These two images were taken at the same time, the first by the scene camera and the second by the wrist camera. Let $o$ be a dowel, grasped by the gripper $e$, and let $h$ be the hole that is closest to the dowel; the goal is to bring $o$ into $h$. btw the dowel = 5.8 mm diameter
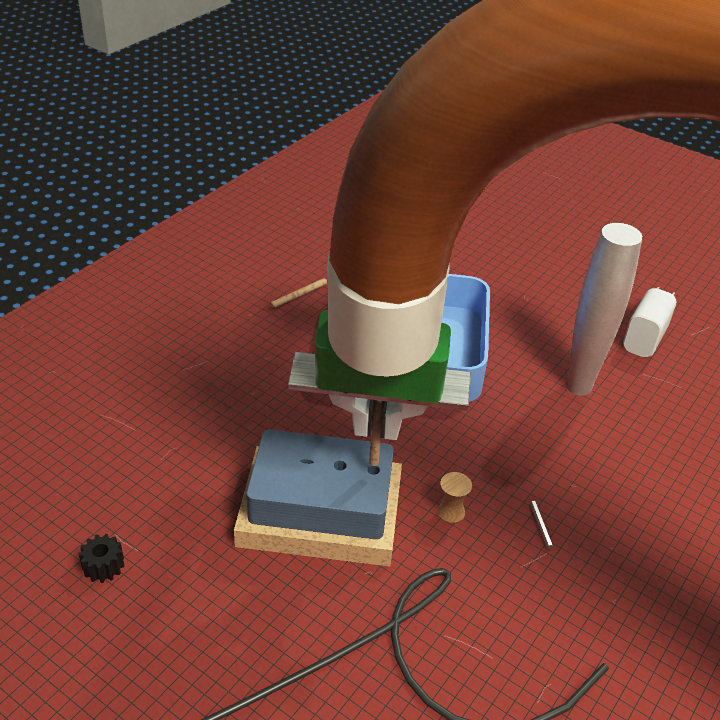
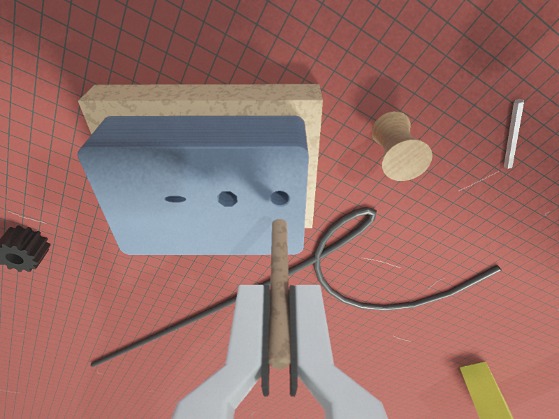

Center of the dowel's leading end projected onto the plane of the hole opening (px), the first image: (372, 474)
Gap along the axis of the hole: 10 mm
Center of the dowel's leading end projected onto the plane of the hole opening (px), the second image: (279, 206)
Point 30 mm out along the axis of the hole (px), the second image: (279, 256)
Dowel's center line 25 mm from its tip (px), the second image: (279, 275)
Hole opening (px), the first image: (373, 469)
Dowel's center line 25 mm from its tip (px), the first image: (376, 434)

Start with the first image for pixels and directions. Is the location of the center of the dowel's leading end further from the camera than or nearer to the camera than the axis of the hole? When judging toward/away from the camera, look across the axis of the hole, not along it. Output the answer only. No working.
Nearer

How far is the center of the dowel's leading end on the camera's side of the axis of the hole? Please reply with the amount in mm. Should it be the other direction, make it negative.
4
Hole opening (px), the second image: (279, 198)
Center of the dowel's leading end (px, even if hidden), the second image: (279, 222)
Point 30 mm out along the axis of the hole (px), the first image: (376, 435)
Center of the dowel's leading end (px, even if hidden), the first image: (373, 463)

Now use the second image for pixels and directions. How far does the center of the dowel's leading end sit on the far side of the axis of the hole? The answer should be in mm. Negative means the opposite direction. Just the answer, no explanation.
4

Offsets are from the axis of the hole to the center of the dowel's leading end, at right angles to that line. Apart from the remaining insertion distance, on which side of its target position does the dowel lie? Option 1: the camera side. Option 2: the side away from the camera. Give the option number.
2

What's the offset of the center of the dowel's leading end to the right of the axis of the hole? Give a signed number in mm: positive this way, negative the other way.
0
